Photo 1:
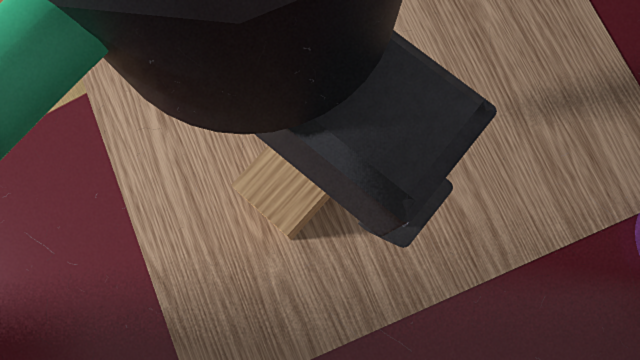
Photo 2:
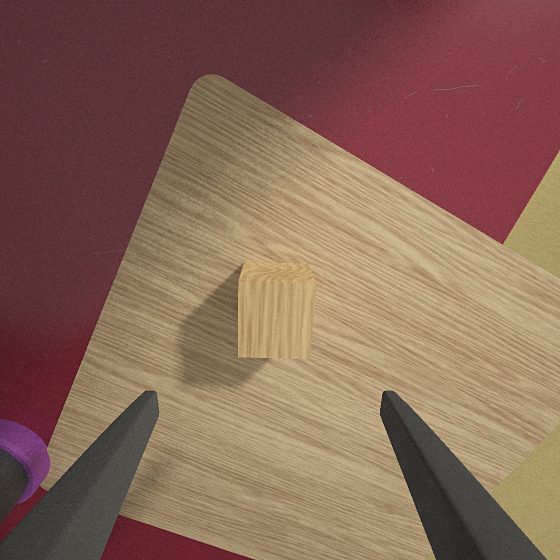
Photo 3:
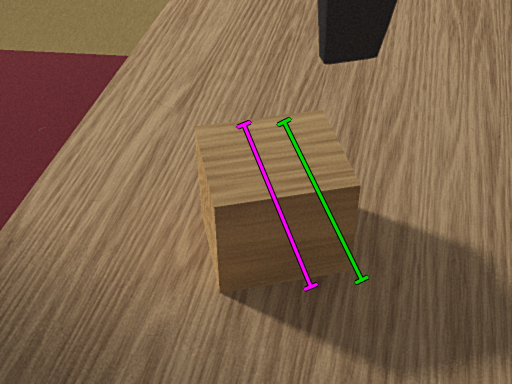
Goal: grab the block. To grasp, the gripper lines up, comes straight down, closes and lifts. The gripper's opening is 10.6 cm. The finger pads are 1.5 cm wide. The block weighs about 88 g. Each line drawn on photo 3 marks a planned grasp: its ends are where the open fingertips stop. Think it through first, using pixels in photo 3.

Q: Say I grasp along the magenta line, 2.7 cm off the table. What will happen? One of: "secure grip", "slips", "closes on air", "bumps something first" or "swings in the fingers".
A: Open fingertips: (243, 124) and (310, 286)
Way in: clear.
The fingers overlap it by 2.3 cm from their tips.
Width at the pads: 5.2 cm
Once gripped, the pads press on it head-on.
Weight: about 88 g
Center of mass: (272, 199), 0.1 cm horizontally from the middle of where it's gripped
The pads can hold that.
Answer: secure grip
